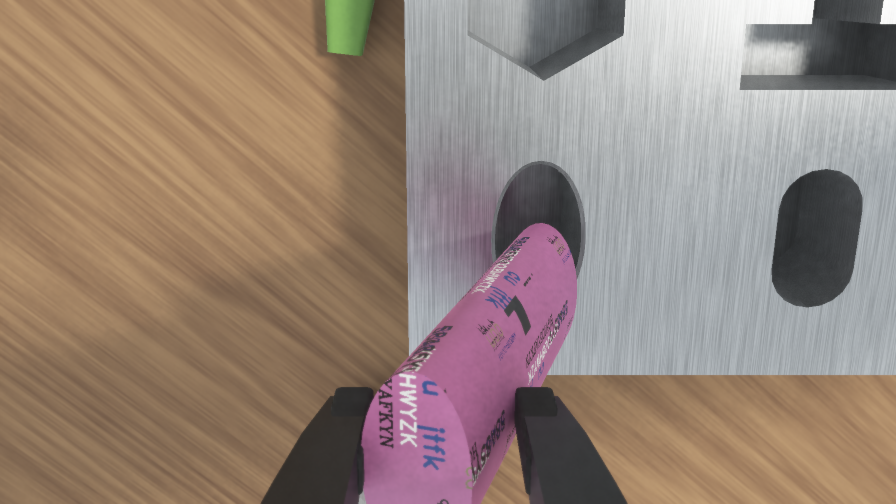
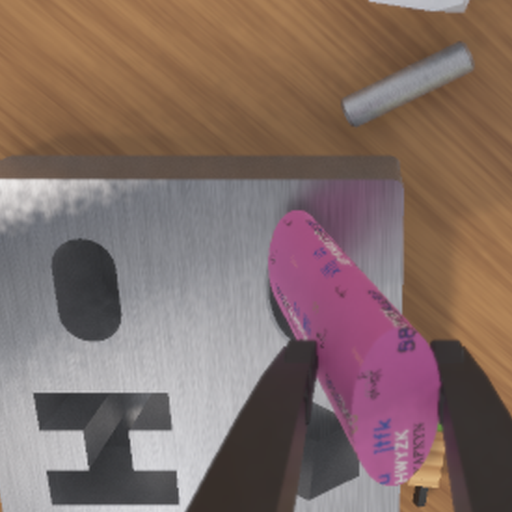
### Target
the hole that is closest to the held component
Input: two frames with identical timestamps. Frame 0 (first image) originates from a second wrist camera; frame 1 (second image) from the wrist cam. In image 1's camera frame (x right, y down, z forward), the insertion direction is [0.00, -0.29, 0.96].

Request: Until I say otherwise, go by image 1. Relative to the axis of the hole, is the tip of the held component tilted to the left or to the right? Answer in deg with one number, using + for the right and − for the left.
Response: +18
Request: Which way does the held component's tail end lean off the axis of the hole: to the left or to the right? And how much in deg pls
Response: 18 degrees left
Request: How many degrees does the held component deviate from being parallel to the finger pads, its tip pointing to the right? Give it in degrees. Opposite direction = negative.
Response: +19
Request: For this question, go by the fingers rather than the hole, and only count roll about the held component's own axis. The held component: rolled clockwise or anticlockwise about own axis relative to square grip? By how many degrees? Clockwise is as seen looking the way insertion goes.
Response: 0 degrees
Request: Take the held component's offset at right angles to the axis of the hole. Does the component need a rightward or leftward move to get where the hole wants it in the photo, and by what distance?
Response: Rightward, 3.8 mm
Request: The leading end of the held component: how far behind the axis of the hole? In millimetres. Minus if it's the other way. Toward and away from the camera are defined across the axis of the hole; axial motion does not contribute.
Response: +11.0
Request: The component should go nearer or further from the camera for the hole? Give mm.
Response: Nearer, 11.0 mm.
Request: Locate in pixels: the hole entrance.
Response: (538, 239)
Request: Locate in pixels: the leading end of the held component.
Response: (539, 291)
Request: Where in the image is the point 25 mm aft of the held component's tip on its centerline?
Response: (514, 328)
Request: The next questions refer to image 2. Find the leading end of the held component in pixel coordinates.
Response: (298, 264)
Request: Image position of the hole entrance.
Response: (301, 291)
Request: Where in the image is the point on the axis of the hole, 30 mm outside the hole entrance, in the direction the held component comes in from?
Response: (290, 332)
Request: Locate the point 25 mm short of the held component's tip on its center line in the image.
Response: (318, 293)
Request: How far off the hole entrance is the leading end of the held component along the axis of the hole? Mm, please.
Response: 5.8 mm
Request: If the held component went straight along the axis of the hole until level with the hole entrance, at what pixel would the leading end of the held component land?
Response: (299, 258)
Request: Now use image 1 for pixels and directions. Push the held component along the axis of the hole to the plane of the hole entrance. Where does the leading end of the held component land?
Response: (537, 283)
